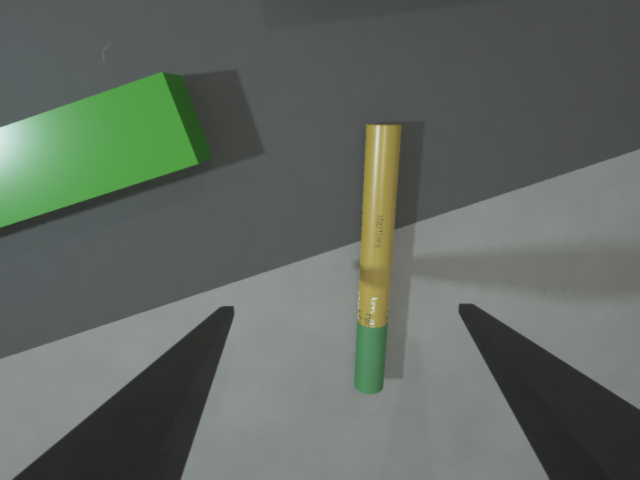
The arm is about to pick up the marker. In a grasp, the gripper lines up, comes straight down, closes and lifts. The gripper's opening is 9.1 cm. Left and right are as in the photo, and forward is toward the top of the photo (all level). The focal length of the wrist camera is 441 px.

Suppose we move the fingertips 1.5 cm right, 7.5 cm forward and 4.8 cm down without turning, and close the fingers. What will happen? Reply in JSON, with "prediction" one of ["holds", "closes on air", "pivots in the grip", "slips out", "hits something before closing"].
{"prediction": "closes on air"}

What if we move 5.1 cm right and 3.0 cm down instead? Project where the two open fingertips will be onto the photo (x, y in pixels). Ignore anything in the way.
[353, 280] and [546, 278]

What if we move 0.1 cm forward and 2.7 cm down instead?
[244, 281] and [441, 279]

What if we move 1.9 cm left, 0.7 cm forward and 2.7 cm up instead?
[162, 327] and [428, 324]

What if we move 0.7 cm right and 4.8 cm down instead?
[265, 267] and [444, 265]

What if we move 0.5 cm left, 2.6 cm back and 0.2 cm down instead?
[227, 362] and [439, 359]

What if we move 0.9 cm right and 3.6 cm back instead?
[260, 385] and [472, 383]

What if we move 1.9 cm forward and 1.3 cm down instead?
[237, 254] and [453, 252]

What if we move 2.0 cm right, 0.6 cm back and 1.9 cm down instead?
[286, 302] and [489, 300]
